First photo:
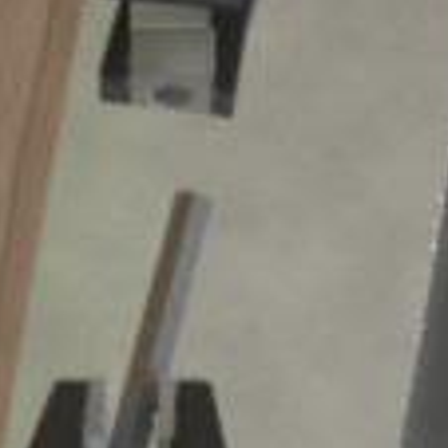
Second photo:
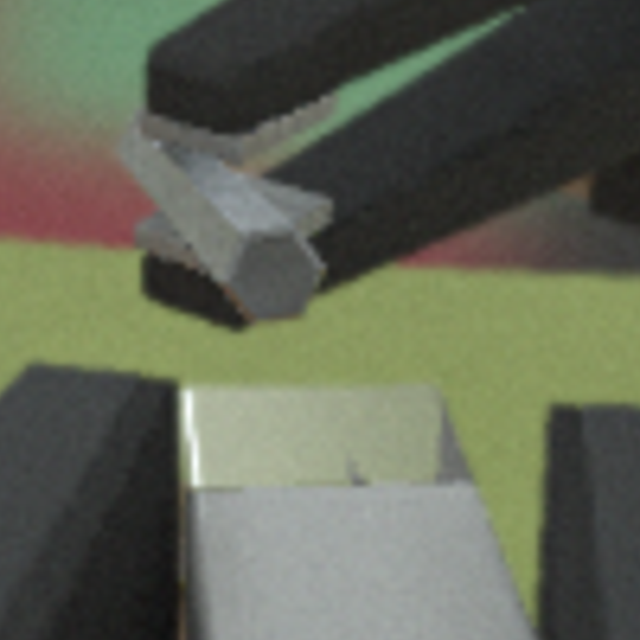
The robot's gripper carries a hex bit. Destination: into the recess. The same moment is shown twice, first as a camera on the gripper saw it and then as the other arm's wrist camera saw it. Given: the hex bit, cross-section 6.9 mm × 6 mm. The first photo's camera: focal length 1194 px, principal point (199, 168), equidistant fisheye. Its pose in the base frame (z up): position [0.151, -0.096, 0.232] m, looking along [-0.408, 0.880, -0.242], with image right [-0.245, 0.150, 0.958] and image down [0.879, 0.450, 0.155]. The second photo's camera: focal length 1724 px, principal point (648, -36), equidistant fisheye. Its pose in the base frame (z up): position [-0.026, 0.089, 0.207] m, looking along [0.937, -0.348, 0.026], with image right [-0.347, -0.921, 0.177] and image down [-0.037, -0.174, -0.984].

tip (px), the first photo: (194, 197)
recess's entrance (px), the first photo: (171, 97)
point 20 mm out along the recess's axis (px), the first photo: (169, 206)
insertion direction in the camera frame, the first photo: [0.00, -0.89, 0.46]
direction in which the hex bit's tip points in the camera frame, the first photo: [0.24, -0.91, 0.35]
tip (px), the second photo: (274, 277)
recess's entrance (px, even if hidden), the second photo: (305, 492)
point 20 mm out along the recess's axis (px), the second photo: (268, 319)
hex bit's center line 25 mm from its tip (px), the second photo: (206, 205)
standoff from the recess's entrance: 18.4 mm
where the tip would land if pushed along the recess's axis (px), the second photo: (309, 431)
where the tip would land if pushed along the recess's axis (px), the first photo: (194, 97)

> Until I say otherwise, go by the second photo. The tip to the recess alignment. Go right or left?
left

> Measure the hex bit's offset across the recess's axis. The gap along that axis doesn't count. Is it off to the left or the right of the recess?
right

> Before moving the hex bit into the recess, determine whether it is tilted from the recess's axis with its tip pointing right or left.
right

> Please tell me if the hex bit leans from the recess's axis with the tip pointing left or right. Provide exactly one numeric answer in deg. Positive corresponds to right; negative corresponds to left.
+9

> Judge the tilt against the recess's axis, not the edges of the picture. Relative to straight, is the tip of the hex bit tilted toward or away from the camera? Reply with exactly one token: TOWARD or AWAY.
TOWARD

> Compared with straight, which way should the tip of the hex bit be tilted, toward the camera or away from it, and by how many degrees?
Away from the camera, 12°

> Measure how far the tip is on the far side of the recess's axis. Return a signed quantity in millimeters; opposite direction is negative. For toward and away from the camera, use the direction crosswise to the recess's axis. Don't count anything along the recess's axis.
-3.7

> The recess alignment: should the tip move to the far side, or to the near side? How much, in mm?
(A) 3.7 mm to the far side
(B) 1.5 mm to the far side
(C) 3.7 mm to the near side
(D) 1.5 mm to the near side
A
